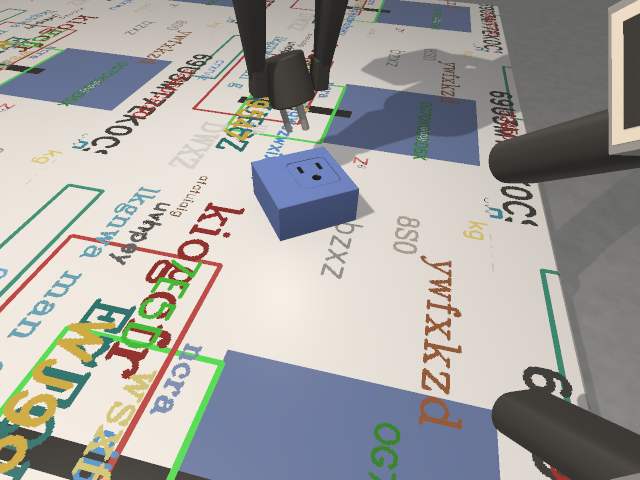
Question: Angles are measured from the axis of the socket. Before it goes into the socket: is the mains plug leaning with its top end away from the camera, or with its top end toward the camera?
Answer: away

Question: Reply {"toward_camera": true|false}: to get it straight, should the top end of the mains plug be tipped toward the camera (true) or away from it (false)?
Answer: {"toward_camera": true}

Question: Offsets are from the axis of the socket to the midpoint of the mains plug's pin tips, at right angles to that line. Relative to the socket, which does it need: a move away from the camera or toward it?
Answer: toward

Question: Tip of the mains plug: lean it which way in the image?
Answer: Left

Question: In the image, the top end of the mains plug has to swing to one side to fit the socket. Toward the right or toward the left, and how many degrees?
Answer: Toward the right, 17°

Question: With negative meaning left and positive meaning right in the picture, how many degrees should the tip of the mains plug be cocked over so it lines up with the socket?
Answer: -17°

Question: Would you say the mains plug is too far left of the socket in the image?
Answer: Yes

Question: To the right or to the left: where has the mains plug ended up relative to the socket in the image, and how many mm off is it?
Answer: To the left, 7.6 mm
